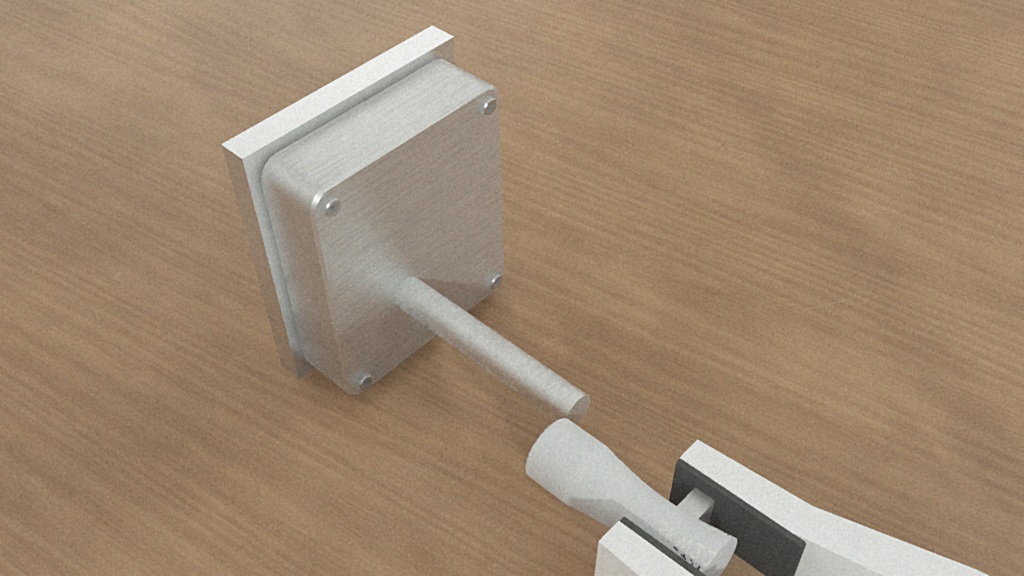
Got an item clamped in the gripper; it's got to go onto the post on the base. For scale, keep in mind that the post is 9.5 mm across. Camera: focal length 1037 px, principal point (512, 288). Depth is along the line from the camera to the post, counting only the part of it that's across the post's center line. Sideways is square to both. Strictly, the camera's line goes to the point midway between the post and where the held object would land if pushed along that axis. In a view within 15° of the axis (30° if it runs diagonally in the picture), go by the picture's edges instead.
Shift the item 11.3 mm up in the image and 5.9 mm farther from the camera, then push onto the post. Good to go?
Yes. It's already straight, so go ahead.

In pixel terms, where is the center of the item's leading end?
(547, 446)

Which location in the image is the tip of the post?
(578, 411)

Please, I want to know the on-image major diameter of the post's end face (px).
38

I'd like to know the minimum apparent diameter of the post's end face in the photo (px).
14

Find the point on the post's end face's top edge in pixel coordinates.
(588, 395)

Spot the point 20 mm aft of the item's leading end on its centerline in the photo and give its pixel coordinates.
(612, 494)

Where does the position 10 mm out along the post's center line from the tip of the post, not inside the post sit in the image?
(609, 433)

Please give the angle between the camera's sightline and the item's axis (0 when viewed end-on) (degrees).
68

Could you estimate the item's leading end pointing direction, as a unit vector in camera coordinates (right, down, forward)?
[-0.74, -0.48, 0.48]

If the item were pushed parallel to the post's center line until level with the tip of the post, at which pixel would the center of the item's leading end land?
(543, 444)
